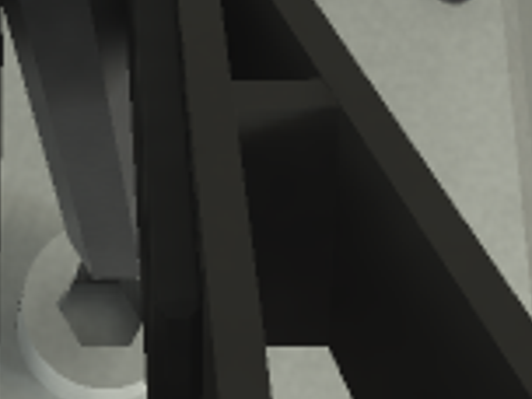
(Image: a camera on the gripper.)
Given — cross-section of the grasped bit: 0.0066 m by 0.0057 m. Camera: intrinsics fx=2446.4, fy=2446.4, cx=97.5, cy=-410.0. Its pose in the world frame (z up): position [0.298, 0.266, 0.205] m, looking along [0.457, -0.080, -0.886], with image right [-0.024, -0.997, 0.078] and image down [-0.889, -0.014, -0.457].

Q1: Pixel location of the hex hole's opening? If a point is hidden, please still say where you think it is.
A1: (104, 303)
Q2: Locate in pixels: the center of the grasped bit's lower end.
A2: (116, 237)
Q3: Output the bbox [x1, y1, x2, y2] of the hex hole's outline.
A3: [59, 260, 150, 347]
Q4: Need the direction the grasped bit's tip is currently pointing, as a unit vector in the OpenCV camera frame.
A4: [0.06, 0.49, 0.87]
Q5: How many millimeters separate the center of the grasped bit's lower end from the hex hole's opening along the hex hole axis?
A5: Can't tell exactly from nearly end-on: about 0 to 17 mm. A side view would help.
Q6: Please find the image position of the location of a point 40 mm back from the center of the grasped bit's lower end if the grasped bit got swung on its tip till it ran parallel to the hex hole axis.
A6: (179, 71)
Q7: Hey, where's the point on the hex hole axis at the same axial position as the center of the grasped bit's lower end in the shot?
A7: (119, 268)
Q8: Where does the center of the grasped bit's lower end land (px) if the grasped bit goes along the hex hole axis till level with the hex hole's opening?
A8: (102, 274)
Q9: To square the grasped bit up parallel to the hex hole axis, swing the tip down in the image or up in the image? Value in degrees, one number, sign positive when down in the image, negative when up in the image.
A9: -2
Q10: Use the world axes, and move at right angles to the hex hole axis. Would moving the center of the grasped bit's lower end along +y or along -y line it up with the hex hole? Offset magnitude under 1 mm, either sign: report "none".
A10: none
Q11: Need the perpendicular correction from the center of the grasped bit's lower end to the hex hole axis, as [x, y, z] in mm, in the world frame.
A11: [-2.1, -0.1, 0.0]
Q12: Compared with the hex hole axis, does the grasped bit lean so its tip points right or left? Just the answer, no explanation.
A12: Right
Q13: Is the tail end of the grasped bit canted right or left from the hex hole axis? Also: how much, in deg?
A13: Left, 8°
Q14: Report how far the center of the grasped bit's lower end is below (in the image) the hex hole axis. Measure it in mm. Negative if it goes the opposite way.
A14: -2.1
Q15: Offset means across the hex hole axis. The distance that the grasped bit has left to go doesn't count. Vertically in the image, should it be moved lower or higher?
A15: Lower
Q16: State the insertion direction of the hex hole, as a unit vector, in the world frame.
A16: [0.00, 0.00, -1.00]
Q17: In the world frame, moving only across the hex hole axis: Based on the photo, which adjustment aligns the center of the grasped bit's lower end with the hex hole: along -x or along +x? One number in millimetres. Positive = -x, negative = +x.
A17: 2.1
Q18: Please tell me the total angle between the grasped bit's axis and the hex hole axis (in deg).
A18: 8°
